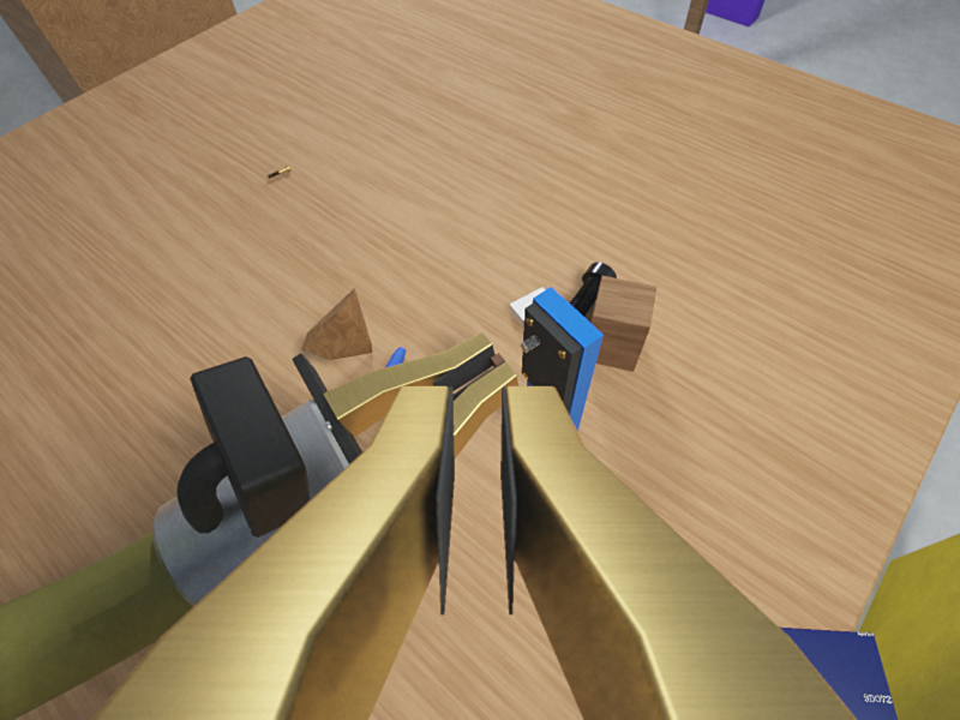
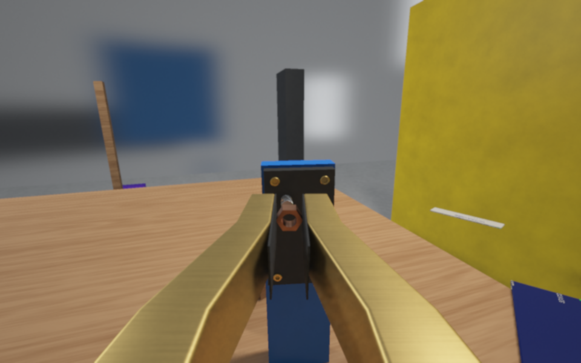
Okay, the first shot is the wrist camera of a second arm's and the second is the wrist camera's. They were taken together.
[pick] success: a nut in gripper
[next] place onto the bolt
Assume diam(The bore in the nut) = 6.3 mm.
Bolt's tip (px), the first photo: (523, 348)
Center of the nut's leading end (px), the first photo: (502, 360)
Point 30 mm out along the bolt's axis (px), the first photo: (477, 378)
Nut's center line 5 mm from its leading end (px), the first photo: (494, 366)
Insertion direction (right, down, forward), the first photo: [0.80, -0.52, 0.30]
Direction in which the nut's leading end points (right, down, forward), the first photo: [0.83, -0.54, 0.15]
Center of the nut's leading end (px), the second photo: (289, 214)
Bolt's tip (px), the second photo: (287, 206)
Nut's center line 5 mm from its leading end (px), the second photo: (289, 220)
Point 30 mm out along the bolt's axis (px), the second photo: (292, 233)
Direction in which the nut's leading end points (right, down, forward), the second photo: [0.00, -0.37, 0.93]
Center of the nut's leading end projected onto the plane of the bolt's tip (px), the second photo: (287, 204)
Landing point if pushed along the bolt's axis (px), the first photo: (523, 346)
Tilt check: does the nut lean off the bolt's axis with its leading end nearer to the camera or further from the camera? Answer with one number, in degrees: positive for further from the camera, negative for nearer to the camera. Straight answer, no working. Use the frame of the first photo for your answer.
-8
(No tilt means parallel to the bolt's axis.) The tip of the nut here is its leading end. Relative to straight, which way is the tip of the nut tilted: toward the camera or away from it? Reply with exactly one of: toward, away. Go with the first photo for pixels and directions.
toward
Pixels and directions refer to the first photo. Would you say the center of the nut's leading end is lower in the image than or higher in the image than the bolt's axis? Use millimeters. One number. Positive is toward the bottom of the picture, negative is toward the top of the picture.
-0.5
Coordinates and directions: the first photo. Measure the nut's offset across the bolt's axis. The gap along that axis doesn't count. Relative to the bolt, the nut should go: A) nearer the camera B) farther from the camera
B
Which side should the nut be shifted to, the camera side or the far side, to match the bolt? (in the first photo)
The far side, 1.0 mm.
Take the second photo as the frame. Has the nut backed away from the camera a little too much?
No
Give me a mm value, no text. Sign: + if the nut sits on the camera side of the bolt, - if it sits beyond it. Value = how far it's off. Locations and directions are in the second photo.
1.1
